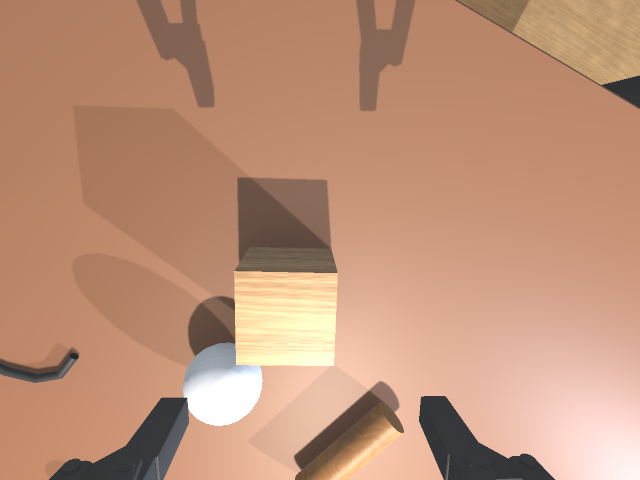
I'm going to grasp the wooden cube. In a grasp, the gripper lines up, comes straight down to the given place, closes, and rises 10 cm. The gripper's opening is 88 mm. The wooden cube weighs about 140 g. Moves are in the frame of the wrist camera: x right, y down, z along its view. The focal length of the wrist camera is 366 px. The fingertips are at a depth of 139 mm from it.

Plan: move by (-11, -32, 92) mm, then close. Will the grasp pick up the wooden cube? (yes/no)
yes

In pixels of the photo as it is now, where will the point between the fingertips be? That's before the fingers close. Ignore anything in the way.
(293, 291)

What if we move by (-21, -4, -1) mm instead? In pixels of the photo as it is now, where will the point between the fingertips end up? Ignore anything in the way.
(250, 401)

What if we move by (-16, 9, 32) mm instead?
(274, 397)
